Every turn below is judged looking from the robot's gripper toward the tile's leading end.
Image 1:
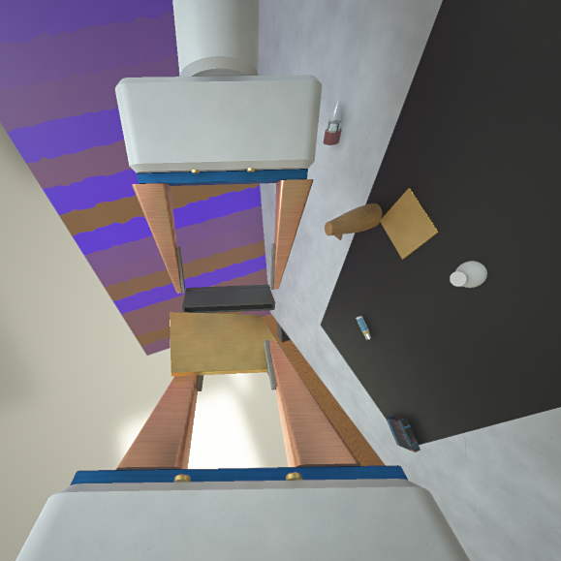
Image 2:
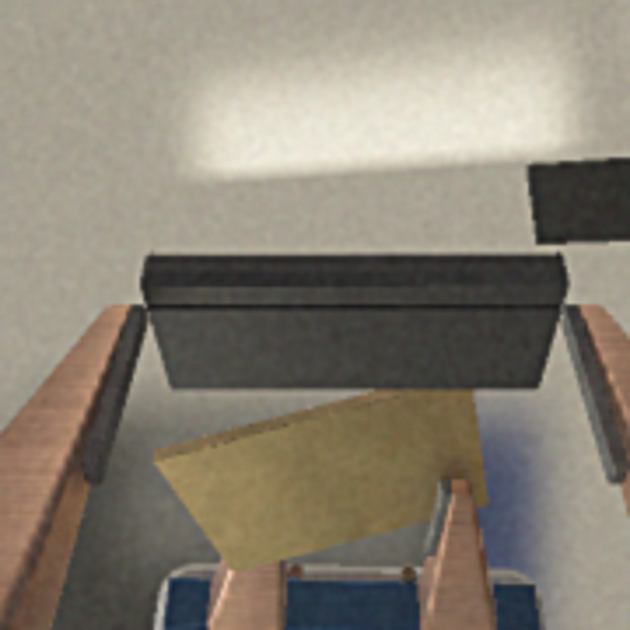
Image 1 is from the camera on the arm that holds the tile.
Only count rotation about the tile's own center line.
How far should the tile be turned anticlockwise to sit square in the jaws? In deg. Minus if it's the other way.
11
